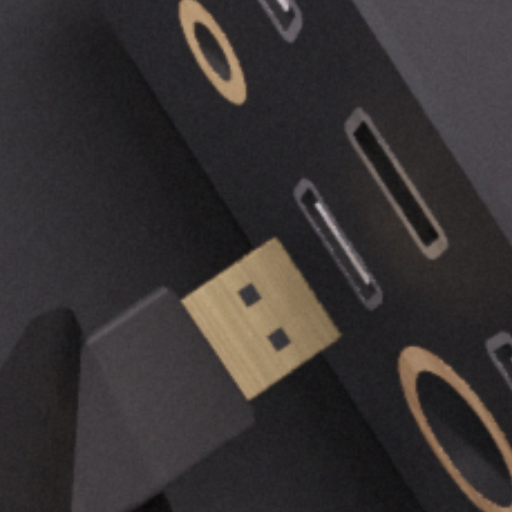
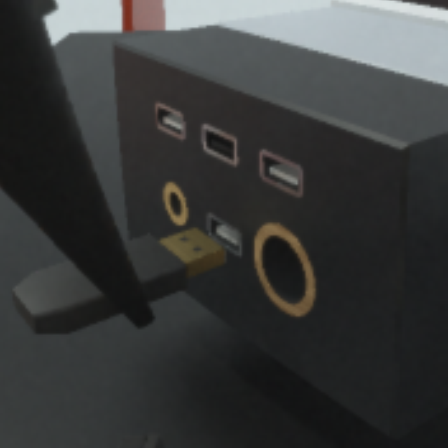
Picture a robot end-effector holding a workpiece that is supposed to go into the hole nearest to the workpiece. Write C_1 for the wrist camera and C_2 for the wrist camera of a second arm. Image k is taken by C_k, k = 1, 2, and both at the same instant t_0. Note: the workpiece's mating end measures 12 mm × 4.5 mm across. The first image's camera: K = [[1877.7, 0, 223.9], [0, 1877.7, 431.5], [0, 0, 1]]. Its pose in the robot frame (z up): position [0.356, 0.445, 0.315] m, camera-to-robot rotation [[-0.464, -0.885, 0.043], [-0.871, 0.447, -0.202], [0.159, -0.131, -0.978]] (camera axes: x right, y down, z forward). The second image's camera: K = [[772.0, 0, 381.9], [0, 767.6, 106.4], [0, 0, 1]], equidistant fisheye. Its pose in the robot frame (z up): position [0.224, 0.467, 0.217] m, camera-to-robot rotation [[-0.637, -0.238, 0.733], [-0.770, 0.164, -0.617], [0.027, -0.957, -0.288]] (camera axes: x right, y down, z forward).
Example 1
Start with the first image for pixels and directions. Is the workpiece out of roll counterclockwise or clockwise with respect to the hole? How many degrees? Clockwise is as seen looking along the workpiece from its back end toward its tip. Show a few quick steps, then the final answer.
Across its tip, its midline runs from (271, 239) to (337, 338)
Matched to the hole, that would run from (269, 240) to (338, 337)
So it's rolled about 6° clockwise
Answer: clockwise, 6°

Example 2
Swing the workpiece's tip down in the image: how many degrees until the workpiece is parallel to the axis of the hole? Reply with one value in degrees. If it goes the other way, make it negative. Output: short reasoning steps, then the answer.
Tip at (304, 288)
20 mm back along its center line: (143, 399)
If it were straight, that would be at (138, 392)
The difference has a component of 8.2 px down in the image
At about 10.15 px/mm, that's 8.2 / 10.15 = 0.8 mm
Its back end leans asin(0.8 / 20) = 2° that way, so its tip points up in the image
Answer: +2

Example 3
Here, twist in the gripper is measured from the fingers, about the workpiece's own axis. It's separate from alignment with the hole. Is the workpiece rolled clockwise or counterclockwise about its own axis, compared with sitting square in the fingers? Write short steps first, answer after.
Across its tip, its midline runs from (271, 239) to (337, 338)
Square in the fingers, that would run from (278, 239) to (329, 337)
So it's rolled about 21° counterclockwise
Answer: counterclockwise

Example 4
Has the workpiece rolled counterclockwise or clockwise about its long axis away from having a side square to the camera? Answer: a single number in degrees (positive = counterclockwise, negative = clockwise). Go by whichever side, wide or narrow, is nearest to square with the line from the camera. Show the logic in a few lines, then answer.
Across its tip, its midline runs from (271, 239) to (337, 338)
Square to the camera, that would run from (270, 239) to (337, 338)
So it's rolled about 2° clockwise
Answer: -2
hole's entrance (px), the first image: (338, 244)
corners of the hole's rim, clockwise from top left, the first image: (309, 186), (378, 291), (366, 302), (299, 199)
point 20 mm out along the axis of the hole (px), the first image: (173, 347)
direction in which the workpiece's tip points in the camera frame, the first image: [0.80, -0.56, 0.21]
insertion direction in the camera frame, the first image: [0.83, -0.53, 0.20]
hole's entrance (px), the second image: (224, 234)
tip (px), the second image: (210, 245)
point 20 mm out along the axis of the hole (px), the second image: (153, 257)
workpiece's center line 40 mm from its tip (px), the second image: (60, 298)
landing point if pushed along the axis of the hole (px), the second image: (228, 239)
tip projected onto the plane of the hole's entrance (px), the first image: (347, 261)

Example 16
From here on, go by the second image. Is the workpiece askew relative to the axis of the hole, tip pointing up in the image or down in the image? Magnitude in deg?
up, 1°
